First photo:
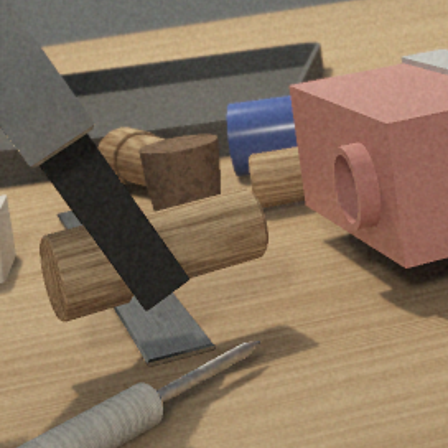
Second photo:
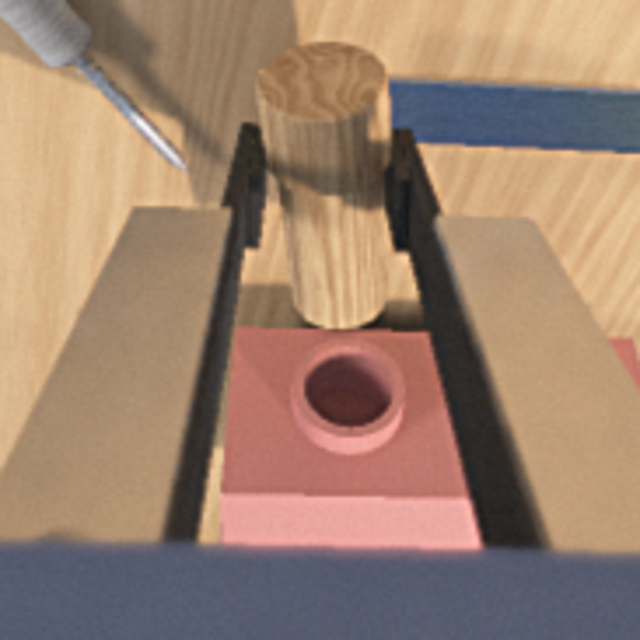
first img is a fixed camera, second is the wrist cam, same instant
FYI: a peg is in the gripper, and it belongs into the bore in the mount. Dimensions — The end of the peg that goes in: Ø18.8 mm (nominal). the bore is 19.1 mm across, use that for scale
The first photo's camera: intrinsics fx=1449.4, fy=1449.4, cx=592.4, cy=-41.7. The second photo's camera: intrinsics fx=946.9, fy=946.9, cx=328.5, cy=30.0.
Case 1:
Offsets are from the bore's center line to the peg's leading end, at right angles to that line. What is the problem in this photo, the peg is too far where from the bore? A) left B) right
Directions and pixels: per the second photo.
A

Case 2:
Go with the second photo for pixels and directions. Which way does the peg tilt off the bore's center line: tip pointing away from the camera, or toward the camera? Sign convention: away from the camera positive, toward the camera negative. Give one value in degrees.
0

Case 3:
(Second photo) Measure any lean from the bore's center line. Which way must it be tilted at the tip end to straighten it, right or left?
left

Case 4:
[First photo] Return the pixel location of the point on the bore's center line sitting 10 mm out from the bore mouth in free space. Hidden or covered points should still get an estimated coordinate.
(310, 197)

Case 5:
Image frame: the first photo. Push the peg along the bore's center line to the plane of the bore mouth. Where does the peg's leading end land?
(350, 199)

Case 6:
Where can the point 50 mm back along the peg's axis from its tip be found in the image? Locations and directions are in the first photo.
(63, 276)

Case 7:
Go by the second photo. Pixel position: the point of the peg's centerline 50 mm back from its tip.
(322, 90)

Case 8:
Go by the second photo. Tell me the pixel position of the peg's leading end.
(340, 293)

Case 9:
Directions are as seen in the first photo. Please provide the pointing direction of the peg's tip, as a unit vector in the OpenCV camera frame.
[0.82, -0.17, 0.55]

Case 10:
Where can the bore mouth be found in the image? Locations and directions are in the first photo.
(345, 189)

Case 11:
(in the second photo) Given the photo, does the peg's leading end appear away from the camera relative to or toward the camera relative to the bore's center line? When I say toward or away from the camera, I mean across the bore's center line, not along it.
Away

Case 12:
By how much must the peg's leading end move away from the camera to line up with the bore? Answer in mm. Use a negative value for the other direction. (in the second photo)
-2.1

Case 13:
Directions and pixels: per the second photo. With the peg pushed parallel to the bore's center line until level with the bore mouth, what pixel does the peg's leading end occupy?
(334, 375)

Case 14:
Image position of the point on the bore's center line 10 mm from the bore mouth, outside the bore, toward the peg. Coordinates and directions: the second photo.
(351, 356)

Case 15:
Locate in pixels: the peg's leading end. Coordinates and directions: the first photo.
(255, 221)

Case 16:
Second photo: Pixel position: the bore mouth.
(348, 385)

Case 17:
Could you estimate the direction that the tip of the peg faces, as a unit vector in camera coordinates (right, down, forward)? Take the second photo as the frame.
[0.07, 0.83, 0.56]
